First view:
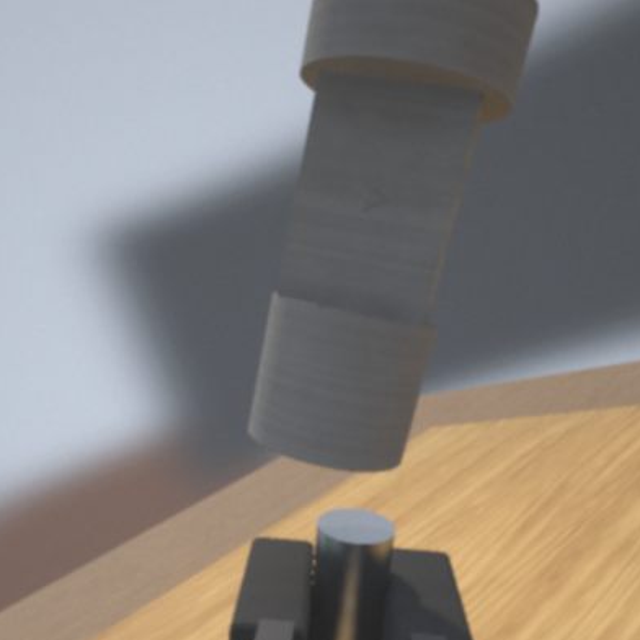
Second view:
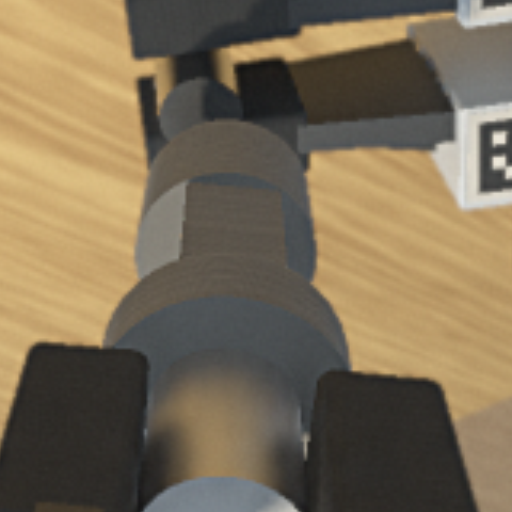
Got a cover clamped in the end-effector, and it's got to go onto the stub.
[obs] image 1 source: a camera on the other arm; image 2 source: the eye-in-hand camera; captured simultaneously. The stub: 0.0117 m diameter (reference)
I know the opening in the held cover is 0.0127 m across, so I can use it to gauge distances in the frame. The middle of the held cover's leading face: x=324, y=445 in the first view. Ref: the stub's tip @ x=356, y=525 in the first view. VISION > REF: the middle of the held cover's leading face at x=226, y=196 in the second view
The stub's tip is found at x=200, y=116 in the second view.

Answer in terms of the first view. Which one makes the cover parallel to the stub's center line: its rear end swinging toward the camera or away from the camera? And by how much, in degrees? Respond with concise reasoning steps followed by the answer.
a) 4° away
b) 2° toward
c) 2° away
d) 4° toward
If it were straight, the cover would be seen about 71° from end-on
It's seen about 75° from end-on
Its rear end leans 75 - 71 = 4° away from the camera, so its leading end points toward the camera
Answer: d
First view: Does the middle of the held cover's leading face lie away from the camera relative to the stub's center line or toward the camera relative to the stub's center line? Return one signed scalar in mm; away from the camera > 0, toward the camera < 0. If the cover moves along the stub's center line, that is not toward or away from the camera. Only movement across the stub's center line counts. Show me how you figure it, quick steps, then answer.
The first view: leading end at x=324, y=445, stub at x=356, y=525
The second view: leading end at x=226, y=196, stub at x=200, y=116
Let g be the gap along the axis, d the offset away from the first view's camera, and s the offset to the right in the first view
s ≈ -5.7 mm
In the first view it looks 10.6 mm out along the axis: 0.9 g + 0.44 d + 0.01 s = 10.6
In the second view it looks 1.6 mm across the axis (right is positive): -1.0 d + 0.08 s = 1.6
Solving: g = 12.8 mm, d = -2.1 mm
Answer: -2.1
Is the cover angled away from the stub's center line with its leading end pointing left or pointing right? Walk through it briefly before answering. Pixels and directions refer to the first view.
Leading end at x=324, y=445
50 mm back along its center line: x=417, y=34
If it were straight, that would be at x=359, y=16
The difference has a component of 59.1 px right
At about 8.99 px/mm, that's 59.1 / 8.99 = 6.6 mm
Its rear end leans asin(6.6 / 50) = 8° that way, so its leading end points left
Answer: Left
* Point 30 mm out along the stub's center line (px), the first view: x=378, y=322
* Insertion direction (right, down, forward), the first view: [-0.04, 0.92, 0.39]
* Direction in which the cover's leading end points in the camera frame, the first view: [-0.18, 0.93, 0.32]
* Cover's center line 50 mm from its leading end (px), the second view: x=223, y=396
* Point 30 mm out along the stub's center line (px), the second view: x=218, y=228
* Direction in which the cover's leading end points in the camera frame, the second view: [0.10, -0.41, 0.91]
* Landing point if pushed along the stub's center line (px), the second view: x=218, y=151
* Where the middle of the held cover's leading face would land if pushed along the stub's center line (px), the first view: x=317, y=527
